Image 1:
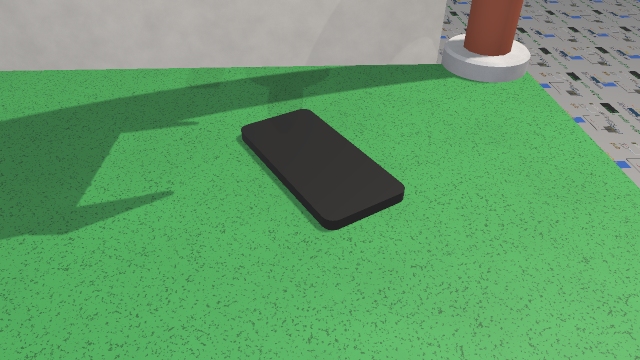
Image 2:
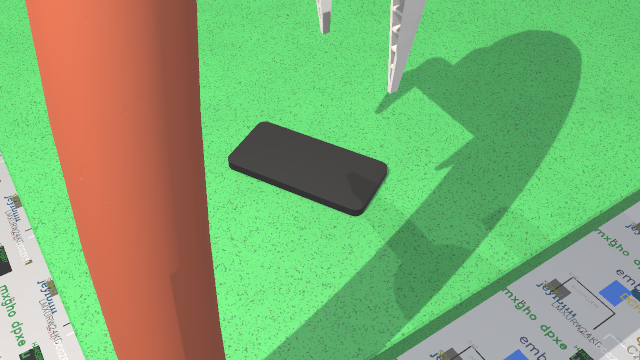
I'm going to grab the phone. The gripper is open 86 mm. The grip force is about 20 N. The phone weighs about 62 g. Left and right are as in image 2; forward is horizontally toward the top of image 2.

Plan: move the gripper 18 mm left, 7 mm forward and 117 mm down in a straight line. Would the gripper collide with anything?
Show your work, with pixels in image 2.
Path of the gripper's tip: [356, 59] to [330, 163]
Height above the table: 134 mm to 18 mm
Nothing is in the way.
Answer: No.
